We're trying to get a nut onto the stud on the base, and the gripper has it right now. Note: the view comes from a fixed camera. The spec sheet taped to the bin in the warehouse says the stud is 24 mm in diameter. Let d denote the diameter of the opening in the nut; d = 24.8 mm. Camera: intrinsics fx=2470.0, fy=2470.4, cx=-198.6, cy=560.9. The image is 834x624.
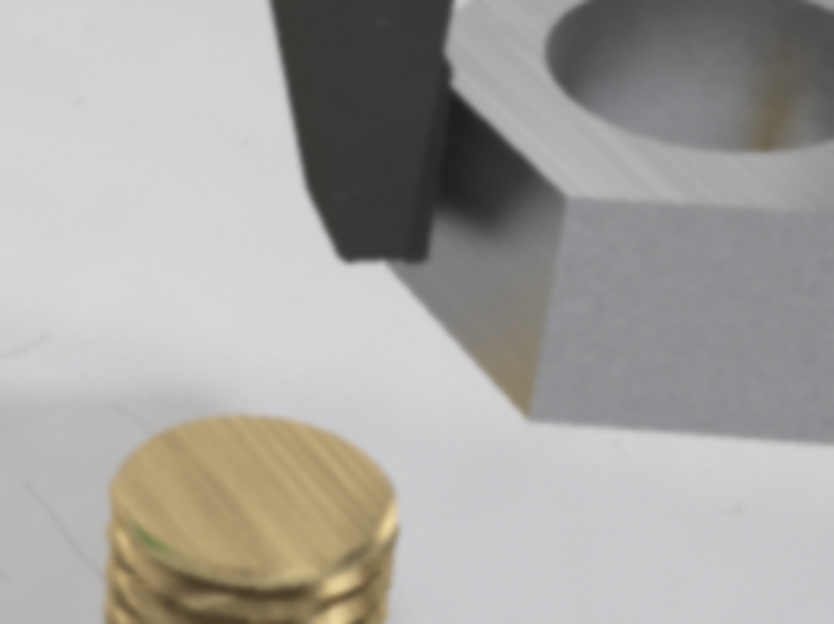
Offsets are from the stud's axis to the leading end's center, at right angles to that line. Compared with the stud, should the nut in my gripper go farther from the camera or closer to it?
It should go closer to the camera.
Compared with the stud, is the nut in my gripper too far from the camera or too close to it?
It's too far from the camera.
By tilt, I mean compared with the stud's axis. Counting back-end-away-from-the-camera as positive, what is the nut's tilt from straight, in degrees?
-5 degrees
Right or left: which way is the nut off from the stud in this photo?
It's off to the right.
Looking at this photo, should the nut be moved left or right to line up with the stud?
It should be moved left.
